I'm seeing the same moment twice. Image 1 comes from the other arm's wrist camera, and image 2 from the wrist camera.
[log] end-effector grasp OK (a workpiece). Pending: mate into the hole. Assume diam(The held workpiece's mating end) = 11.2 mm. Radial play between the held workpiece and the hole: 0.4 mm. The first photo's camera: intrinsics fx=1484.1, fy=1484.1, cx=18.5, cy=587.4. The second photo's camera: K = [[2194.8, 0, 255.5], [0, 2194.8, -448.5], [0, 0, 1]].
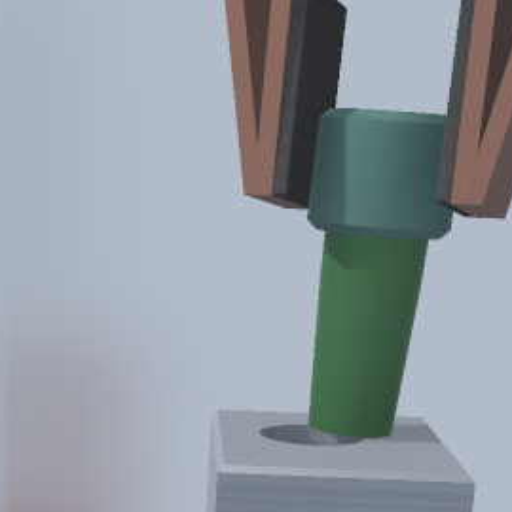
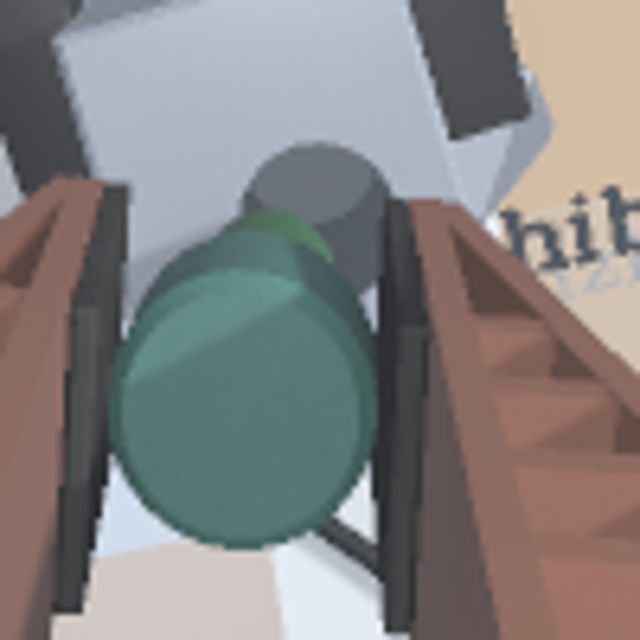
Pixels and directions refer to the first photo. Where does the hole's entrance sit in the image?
(311, 434)
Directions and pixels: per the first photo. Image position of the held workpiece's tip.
(349, 429)
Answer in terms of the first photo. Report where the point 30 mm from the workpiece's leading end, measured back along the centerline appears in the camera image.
(387, 160)
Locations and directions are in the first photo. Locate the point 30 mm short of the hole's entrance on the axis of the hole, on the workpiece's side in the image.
(333, 163)
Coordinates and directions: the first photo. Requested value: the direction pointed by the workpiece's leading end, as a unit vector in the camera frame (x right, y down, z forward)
[-0.07, 0.95, 0.30]
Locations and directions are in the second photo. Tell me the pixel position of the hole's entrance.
(318, 225)
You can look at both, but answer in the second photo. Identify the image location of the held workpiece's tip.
(269, 275)
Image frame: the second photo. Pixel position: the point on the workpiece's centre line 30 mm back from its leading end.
(245, 389)
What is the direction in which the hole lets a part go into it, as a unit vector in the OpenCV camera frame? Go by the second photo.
[0.01, 0.12, 0.99]
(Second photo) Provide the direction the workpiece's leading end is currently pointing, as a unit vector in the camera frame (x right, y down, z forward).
[0.05, 0.10, 0.99]
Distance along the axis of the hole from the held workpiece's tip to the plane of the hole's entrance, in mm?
0 mm
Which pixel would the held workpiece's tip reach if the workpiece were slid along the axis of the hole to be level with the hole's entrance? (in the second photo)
(269, 274)
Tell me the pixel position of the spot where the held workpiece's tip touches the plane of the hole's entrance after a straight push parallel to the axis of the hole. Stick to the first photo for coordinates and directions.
(349, 432)
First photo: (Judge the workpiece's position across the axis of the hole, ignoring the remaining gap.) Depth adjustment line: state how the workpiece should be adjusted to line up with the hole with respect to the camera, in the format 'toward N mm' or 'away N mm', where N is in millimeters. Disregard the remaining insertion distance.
toward 3 mm
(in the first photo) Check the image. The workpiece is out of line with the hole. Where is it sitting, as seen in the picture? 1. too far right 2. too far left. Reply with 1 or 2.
1
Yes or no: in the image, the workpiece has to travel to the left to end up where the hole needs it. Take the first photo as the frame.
Yes
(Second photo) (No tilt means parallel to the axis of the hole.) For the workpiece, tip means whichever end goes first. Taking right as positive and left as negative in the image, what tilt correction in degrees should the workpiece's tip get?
-3°
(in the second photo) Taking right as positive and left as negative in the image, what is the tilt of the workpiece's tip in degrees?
3°
